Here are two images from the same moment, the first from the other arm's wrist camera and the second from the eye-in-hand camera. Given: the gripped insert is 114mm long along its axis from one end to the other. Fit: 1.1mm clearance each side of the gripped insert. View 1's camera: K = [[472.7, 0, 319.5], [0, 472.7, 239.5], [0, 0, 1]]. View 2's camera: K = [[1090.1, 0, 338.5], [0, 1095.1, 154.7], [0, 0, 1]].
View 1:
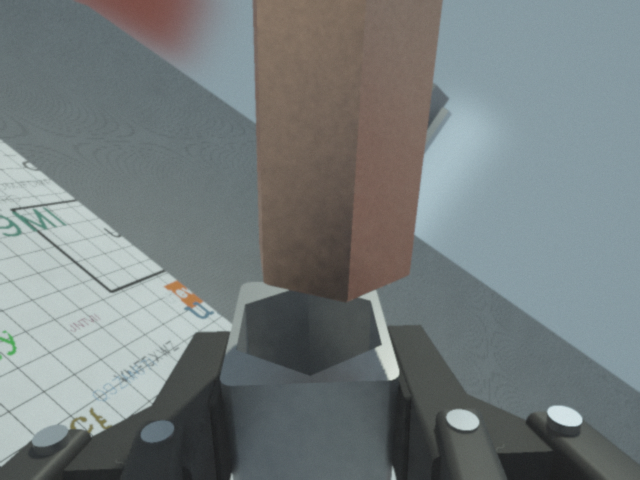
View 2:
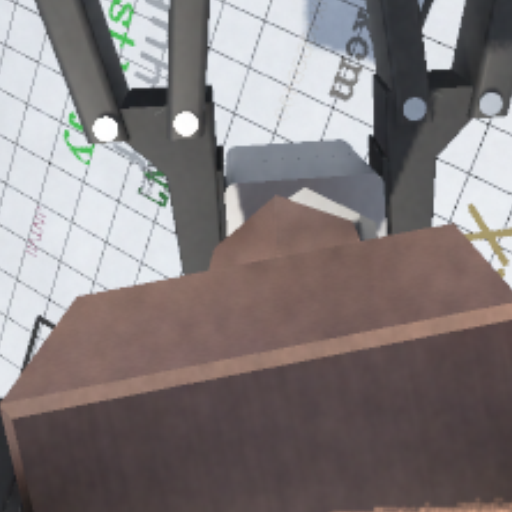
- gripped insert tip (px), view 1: (330, 263)
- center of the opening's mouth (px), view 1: (308, 323)
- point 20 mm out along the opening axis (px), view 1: (306, 233)
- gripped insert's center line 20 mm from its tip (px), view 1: (334, 157)
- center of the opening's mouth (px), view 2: (309, 267)
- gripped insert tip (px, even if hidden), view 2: (291, 272)
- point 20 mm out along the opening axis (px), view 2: (317, 292)
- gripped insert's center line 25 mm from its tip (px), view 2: (293, 308)
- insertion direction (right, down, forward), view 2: [-0.10, -0.12, 0.99]
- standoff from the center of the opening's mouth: 15.1 mm
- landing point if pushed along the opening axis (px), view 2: (286, 255)
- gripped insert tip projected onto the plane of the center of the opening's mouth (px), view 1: (330, 330)
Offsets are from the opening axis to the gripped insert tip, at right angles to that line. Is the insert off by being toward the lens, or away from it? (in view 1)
Toward the lens, 2.8 mm.
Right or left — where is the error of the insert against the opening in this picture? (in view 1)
Right
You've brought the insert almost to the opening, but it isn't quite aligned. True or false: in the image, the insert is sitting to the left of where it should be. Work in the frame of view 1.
False
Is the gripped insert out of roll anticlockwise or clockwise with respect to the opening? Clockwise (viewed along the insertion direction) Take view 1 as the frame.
anticlockwise
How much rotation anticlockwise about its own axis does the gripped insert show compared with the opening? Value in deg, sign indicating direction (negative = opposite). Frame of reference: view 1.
7
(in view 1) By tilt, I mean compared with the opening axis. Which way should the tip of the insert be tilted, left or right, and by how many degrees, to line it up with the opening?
Right, 2 degrees
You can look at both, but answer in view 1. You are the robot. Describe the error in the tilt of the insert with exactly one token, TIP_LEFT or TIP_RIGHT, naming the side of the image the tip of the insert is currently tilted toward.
TIP_LEFT
